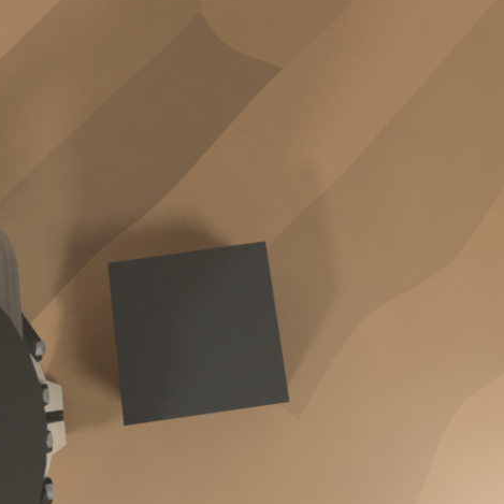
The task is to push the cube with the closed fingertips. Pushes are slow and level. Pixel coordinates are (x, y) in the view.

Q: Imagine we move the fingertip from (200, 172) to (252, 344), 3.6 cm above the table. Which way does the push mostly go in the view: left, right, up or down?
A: down

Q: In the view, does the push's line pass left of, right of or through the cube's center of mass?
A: Right of it

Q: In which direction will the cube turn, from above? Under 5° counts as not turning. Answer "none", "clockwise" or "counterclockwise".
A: clockwise
